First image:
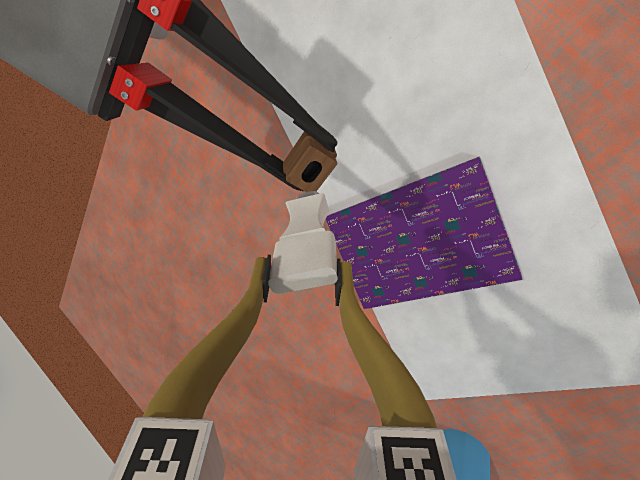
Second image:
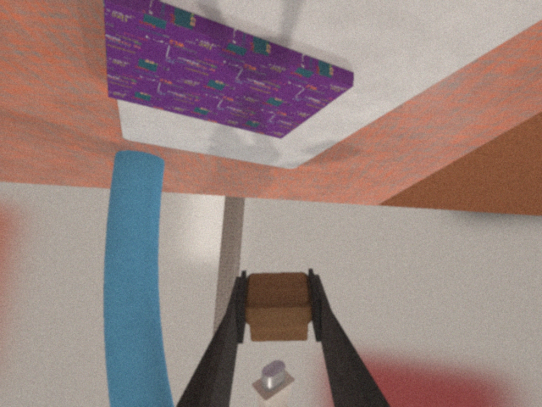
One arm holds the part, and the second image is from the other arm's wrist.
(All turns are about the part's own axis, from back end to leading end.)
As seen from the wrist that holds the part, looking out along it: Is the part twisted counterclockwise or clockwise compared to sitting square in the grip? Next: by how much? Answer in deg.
19 deg counterclockwise

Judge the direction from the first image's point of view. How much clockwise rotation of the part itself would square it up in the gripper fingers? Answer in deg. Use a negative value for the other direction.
19

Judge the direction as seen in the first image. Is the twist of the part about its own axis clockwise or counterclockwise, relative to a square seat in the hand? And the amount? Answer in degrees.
19 deg counterclockwise
